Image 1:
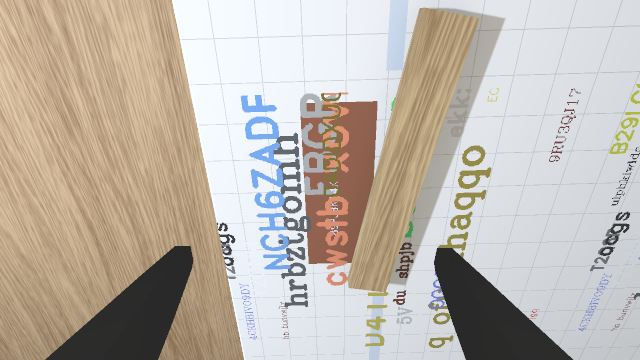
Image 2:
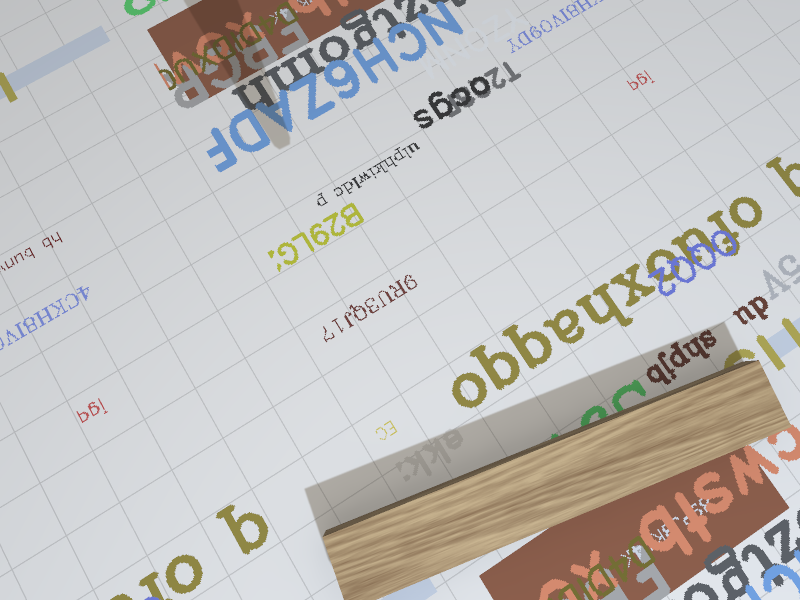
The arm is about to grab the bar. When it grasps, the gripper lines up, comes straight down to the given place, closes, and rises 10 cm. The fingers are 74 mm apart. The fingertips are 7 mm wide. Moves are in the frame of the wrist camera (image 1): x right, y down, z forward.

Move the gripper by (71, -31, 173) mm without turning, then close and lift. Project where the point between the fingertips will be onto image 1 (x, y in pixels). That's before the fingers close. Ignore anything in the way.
(403, 170)

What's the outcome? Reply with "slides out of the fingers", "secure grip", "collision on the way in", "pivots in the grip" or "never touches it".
secure grip

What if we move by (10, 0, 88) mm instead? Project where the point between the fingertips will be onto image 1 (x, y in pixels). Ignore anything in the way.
(333, 219)

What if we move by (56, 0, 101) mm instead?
(408, 217)

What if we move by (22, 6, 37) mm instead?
(369, 249)

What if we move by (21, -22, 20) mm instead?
(373, 181)
